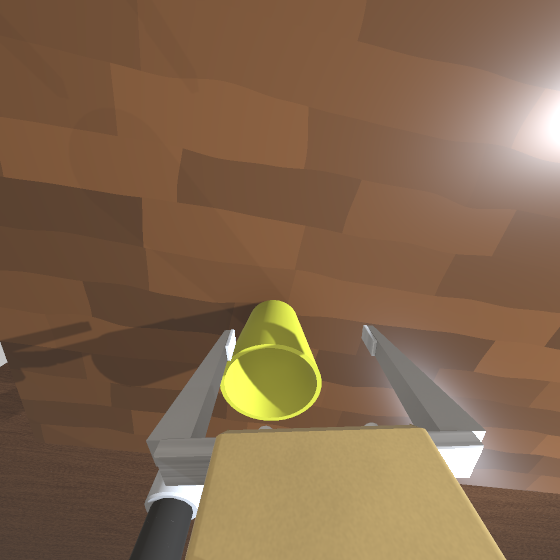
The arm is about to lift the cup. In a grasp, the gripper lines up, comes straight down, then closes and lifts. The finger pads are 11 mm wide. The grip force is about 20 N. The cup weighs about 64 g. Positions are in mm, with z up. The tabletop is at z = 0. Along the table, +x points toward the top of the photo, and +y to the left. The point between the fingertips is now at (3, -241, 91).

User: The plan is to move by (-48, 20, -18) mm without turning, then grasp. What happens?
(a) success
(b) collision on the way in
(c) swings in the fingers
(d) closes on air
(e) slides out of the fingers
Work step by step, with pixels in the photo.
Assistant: Open fingertips: (219, 370) and (322, 367)
Their height above the table: 73 mm
Way in: clear.
The fingers overlap it by 17 mm from their tips.
Width at the pads: 76 mm
Once gripped, the pads press on it head-on.
Weight: about 64 g
Center of mass: (272, 345), 3 mm horizontally from the middle of where it's gripped
The pads can hold that.
Answer: a

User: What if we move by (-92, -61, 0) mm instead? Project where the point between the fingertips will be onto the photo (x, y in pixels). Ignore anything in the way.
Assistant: (368, 425)

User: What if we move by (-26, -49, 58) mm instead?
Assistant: (408, 449)

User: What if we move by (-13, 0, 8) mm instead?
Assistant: (298, 356)

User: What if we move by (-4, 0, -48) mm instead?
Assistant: (293, 304)
